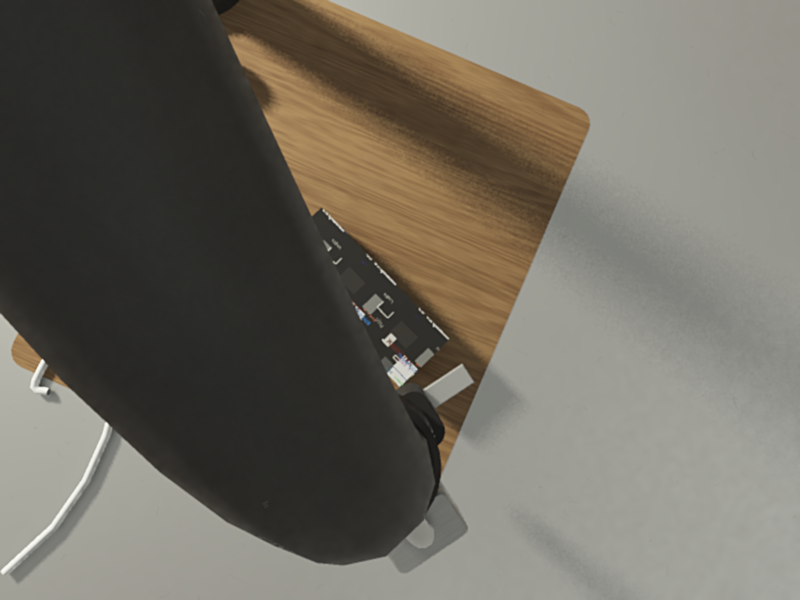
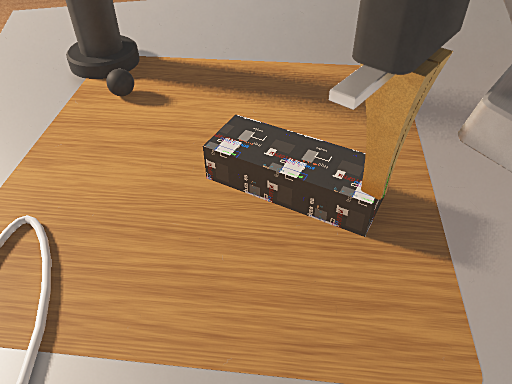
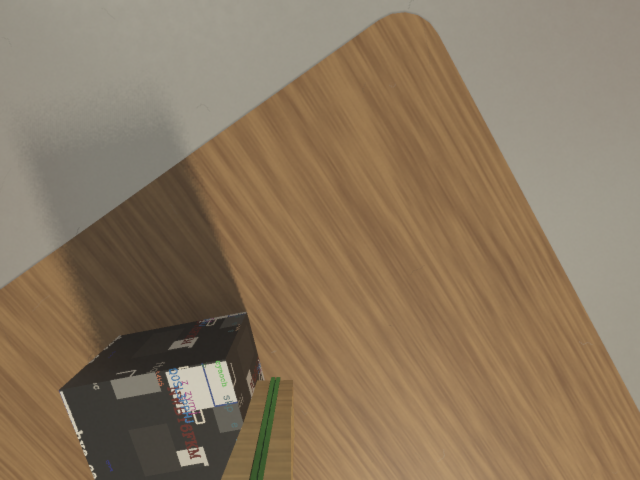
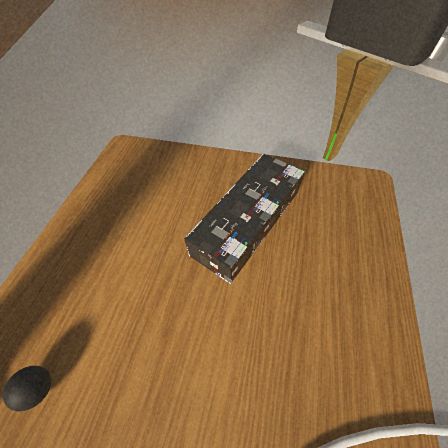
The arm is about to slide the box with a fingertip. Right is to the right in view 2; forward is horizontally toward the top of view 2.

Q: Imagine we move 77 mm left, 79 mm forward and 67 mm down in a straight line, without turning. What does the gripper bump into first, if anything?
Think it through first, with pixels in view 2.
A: Path of the gripper's tip: [373, 192] to [259, 187]
Height above the table: 68 mm to 0 mm
After 61 mm, a finger hits the box at [306, 181].
Answer: The box
